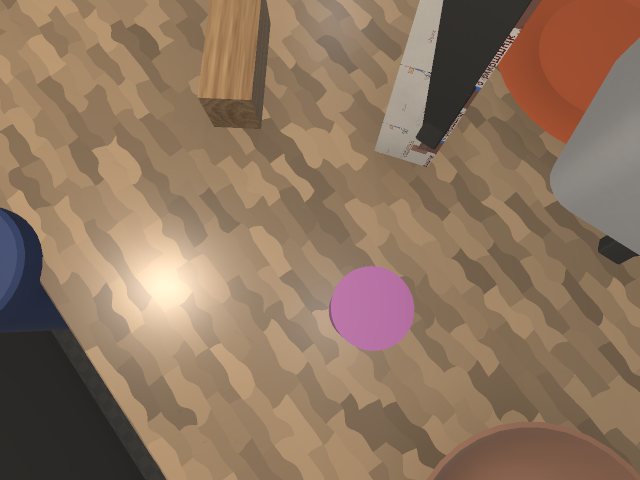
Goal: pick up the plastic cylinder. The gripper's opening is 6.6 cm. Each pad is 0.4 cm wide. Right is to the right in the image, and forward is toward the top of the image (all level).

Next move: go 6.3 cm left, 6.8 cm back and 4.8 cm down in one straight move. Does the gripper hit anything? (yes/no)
no
